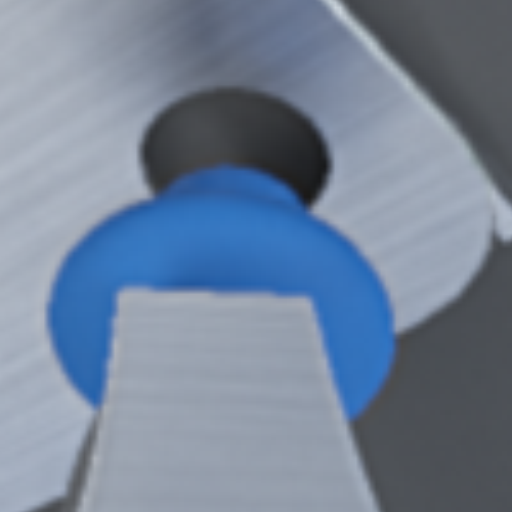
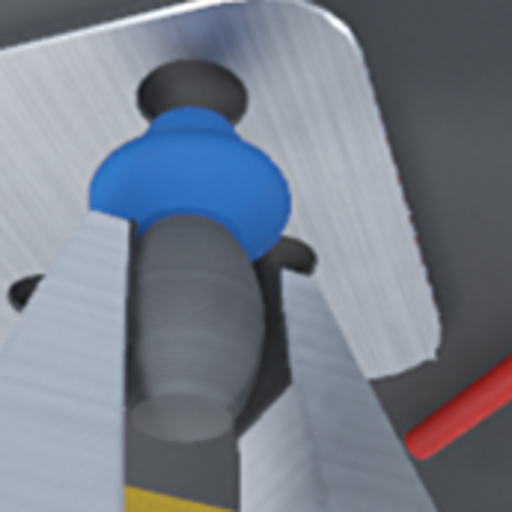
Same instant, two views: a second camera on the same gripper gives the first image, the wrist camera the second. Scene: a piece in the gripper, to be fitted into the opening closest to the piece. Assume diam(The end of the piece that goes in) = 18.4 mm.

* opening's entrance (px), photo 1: [234, 163]
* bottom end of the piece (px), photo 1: [230, 224]
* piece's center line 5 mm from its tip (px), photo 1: [226, 260]
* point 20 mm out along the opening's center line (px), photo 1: [219, 307]
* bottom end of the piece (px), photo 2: [191, 138]
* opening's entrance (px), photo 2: [192, 100]
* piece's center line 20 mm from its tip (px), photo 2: [188, 237]
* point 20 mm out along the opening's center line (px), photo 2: [188, 192]
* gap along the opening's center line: 8.8 mm
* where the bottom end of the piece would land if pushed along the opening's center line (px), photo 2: [192, 100]
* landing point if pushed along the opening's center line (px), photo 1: [236, 164]
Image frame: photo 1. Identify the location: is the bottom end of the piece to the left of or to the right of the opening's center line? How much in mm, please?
0.2 mm right
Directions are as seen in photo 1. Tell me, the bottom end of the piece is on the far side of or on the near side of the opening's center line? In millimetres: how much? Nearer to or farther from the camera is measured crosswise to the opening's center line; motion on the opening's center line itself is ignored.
0.1 mm to the far side
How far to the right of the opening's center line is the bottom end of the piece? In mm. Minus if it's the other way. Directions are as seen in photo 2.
0.1
